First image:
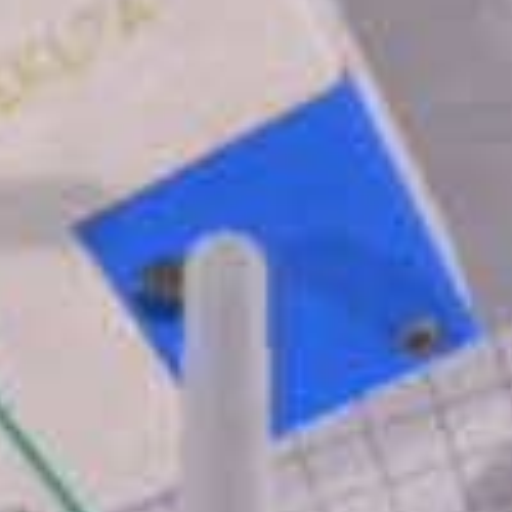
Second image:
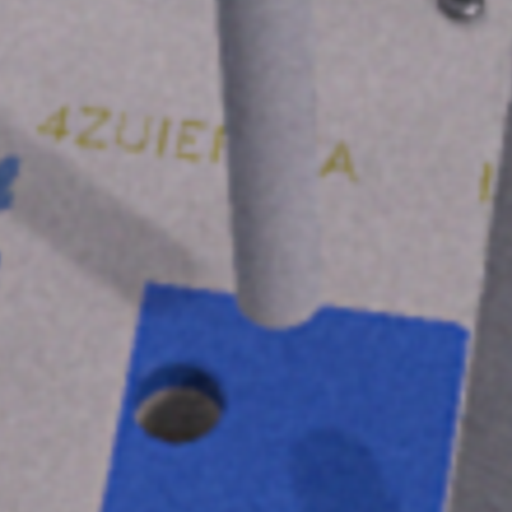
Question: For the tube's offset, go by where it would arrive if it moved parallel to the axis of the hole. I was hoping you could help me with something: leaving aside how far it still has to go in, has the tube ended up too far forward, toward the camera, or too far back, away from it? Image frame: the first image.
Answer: forward
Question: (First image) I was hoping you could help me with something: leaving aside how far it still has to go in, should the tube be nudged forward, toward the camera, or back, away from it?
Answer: back
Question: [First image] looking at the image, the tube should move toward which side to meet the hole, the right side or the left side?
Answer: the left side
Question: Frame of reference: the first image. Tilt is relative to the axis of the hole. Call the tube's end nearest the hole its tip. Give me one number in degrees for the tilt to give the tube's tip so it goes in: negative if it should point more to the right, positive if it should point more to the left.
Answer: +5°
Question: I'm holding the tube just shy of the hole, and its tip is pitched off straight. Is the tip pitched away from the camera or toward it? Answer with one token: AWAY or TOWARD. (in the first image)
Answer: AWAY
